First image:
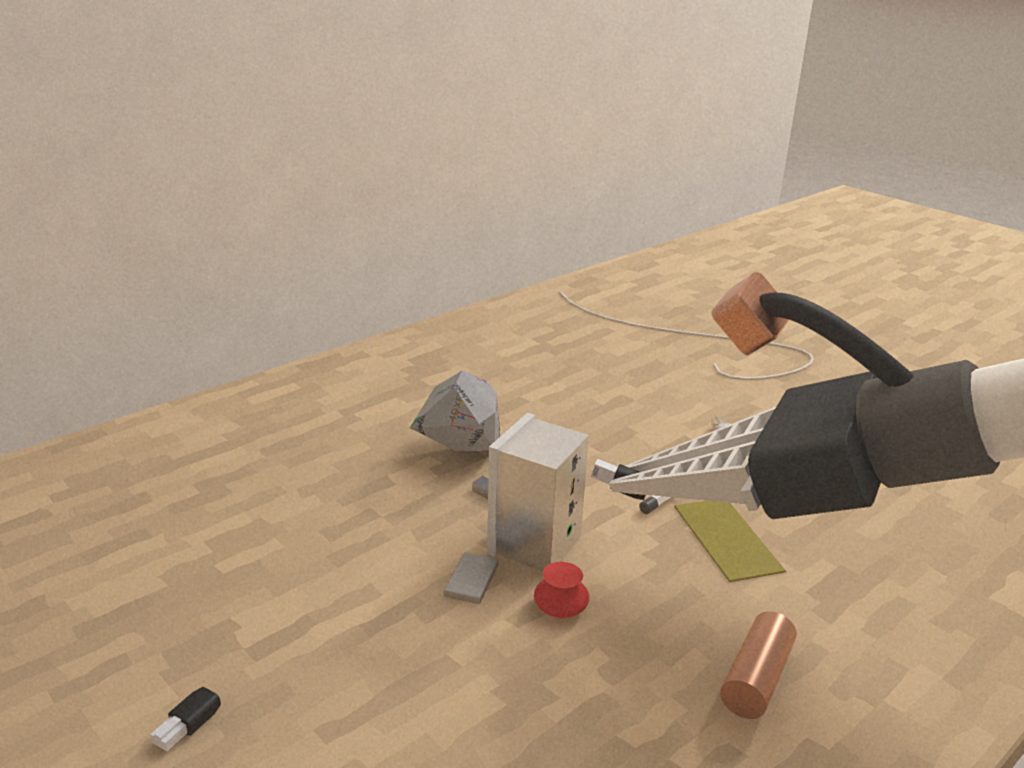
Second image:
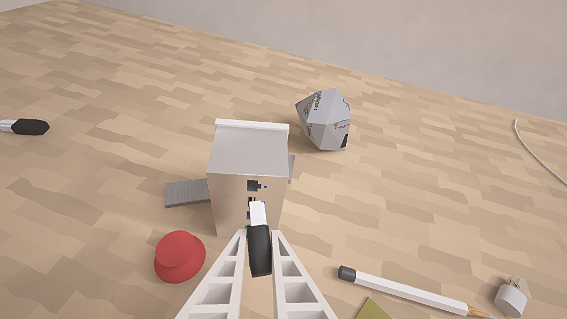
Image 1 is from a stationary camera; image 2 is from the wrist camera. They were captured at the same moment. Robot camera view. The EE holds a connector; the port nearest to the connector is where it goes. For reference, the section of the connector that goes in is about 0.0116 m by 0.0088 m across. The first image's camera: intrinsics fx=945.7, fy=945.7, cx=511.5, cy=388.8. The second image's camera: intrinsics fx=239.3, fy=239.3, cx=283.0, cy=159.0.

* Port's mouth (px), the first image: [574, 463]
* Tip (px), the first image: [593, 467]
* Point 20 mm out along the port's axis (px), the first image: [600, 472]
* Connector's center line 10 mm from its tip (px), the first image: [607, 473]
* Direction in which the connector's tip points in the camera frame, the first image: [-0.92, -0.36, 0.18]
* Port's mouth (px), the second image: [252, 185]
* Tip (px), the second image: [254, 204]
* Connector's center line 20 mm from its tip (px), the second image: [258, 237]
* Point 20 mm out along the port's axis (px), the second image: [250, 213]
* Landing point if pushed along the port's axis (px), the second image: [255, 186]
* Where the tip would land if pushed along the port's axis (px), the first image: [575, 462]
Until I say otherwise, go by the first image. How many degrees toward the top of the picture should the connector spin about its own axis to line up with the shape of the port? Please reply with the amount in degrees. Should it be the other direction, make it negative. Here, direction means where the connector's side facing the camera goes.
0.8
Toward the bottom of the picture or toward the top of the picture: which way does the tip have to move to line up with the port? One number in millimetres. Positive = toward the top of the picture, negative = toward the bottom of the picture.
-1.4
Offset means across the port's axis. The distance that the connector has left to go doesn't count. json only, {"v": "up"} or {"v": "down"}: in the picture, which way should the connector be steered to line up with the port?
{"v": "down"}
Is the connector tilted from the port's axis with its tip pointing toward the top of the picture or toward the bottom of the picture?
Up
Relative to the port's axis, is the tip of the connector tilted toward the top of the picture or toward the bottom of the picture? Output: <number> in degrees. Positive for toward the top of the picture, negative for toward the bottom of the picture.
4.2
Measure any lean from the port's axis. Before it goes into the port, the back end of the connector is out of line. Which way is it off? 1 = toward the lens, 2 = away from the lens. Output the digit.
2
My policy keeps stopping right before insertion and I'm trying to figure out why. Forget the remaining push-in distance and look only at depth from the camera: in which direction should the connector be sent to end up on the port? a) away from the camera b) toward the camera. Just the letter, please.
b
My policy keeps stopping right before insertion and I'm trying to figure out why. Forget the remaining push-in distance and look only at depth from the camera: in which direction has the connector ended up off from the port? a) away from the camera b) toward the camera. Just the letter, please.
a
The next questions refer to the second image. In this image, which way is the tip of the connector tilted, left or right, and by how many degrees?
Left, 9.5 degrees
